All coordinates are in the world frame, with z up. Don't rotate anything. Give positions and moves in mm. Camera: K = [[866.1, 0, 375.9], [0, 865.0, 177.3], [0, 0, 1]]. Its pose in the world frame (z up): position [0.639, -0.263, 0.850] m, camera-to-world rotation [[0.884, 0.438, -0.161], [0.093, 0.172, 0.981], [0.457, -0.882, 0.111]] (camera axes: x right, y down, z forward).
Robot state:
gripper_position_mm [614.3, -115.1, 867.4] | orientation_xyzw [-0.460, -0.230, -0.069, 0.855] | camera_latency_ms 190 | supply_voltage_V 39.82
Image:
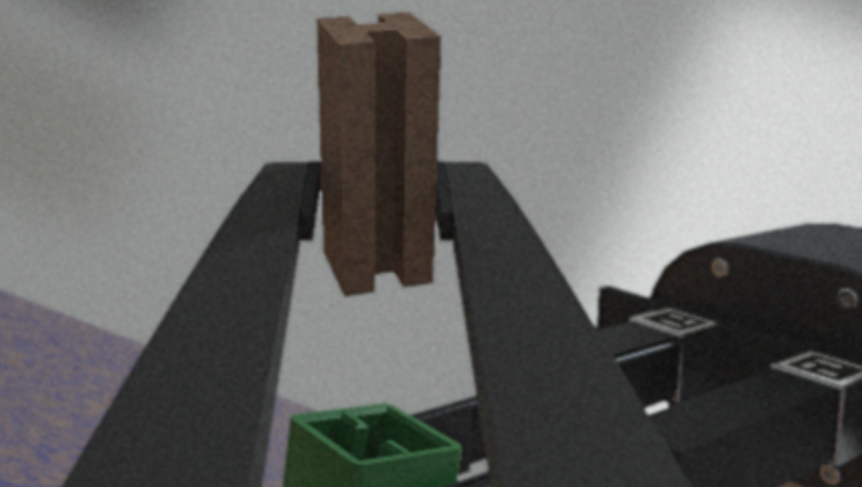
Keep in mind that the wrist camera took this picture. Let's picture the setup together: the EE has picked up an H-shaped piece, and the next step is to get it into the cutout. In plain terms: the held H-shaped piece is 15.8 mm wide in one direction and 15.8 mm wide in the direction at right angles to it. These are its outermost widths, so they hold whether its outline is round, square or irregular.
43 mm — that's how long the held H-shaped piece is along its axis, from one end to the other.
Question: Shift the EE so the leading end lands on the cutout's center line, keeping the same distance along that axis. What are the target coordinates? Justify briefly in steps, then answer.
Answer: Now at [614.3, -115.1, 867.4]
Move by [3.6, -3.3, 0.4]
x: 614.3 + 3.6 = 617.9
y: -115.1 - 3.3 = -118.4
z: 867.4 + 0.4 = 867.8
So: [617.9, -118.4, 867.8]
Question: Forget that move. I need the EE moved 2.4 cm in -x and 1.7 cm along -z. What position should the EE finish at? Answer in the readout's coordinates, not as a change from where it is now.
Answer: [590.3, -115.1, 850.4]
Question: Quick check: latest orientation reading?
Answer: [-0.460, -0.230, -0.069, 0.855]
